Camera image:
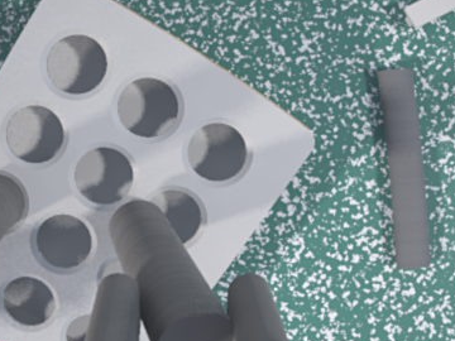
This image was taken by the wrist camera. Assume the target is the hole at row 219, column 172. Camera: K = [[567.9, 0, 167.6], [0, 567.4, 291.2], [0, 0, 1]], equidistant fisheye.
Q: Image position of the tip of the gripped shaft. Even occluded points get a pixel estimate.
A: (137, 227)
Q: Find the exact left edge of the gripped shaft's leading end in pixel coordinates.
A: (108, 229)
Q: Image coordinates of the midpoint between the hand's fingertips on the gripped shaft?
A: (183, 306)
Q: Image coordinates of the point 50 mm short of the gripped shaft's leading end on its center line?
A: (175, 304)
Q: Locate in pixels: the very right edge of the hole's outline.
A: (201, 220)
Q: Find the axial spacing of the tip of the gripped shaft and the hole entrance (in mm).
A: 6.1 mm
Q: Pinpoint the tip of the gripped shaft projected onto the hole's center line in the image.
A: (172, 224)
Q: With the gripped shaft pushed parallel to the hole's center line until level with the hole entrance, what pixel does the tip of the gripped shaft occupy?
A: (138, 222)
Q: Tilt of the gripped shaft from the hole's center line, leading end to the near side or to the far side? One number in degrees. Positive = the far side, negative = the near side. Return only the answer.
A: -7
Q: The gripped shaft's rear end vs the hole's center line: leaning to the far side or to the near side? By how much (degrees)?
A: Far side, 7 degrees
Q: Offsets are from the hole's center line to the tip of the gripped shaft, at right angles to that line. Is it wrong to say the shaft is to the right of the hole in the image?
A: Yes
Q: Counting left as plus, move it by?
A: -11.6 mm
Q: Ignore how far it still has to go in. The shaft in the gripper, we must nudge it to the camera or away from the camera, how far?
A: To the camera, 1.4 mm.
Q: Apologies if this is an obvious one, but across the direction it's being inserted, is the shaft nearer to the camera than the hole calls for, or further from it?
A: further
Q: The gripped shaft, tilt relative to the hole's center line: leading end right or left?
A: Left
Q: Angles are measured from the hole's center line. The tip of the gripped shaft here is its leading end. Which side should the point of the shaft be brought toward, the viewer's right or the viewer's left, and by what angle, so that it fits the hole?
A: The viewer's right, 14°
